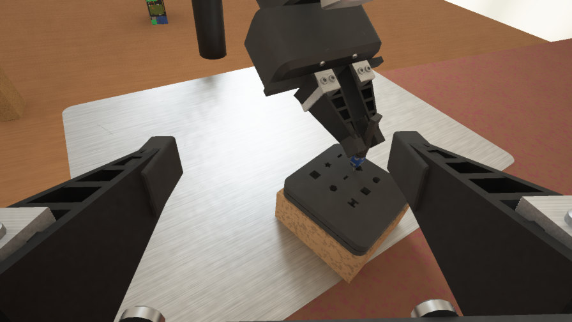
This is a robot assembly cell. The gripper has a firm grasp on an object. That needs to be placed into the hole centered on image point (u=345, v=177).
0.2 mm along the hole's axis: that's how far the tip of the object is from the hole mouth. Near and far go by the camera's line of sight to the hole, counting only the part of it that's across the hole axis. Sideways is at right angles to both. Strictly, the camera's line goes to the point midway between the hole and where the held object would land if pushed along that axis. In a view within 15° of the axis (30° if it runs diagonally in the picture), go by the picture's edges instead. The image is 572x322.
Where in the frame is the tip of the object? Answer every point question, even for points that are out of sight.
[353, 170]
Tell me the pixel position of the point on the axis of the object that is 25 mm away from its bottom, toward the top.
[361, 151]
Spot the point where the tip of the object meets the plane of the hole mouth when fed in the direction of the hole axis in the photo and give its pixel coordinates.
[353, 170]
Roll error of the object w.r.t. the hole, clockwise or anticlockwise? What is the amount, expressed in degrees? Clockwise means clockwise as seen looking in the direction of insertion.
Can't tell exactly from this view: somewhere between 22 degrees clockwise and 29 degrees anticlockwise. A closer look or another angle would help.
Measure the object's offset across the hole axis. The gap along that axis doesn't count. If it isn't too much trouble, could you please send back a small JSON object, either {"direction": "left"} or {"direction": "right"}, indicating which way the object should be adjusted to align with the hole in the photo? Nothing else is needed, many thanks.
{"direction": "left"}
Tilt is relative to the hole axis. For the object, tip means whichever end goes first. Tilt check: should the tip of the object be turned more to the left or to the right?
right
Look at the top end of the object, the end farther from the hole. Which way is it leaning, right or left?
Right
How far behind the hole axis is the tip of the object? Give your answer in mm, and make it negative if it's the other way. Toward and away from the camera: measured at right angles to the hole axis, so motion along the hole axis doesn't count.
11.1
